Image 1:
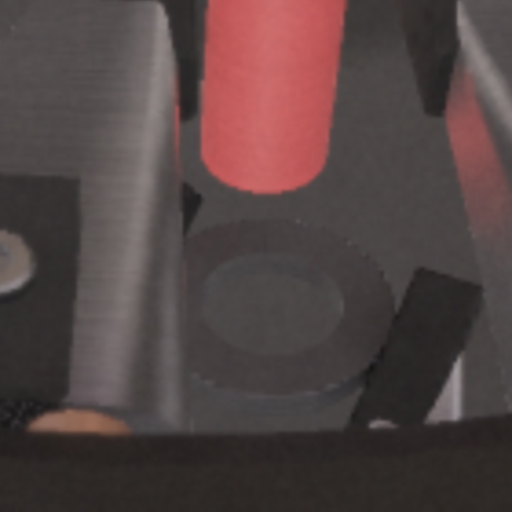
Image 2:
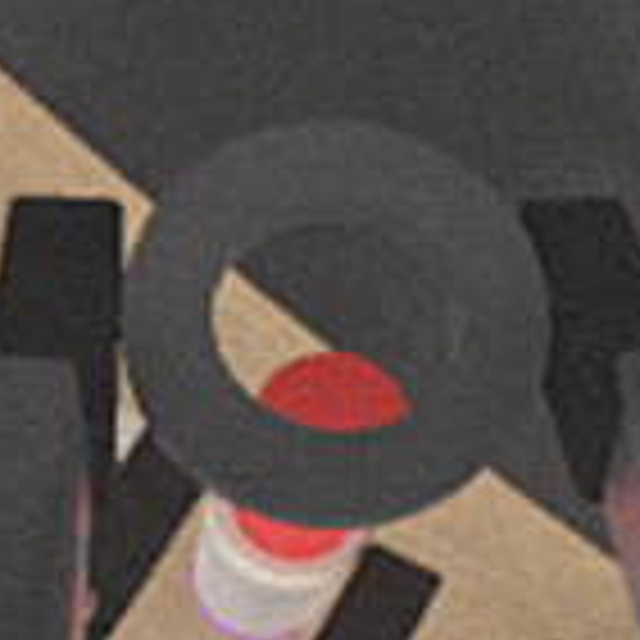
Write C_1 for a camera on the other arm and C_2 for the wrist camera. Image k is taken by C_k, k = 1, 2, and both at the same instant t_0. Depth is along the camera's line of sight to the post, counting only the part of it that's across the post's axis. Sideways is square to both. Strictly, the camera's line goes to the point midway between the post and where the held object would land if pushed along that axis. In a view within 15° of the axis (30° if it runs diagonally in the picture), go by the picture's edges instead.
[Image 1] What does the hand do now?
Shift the gripped object 2.9 mm to the left. Then slide it straight on.
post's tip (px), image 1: [263, 149]
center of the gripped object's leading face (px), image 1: [271, 302]
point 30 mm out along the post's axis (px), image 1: [249, 299]
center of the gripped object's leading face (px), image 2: [331, 330]
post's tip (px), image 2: [329, 424]
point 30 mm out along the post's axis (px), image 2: [374, 323]
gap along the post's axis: 28.6 mm
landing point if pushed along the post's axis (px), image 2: [296, 425]
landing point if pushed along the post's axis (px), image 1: [287, 158]
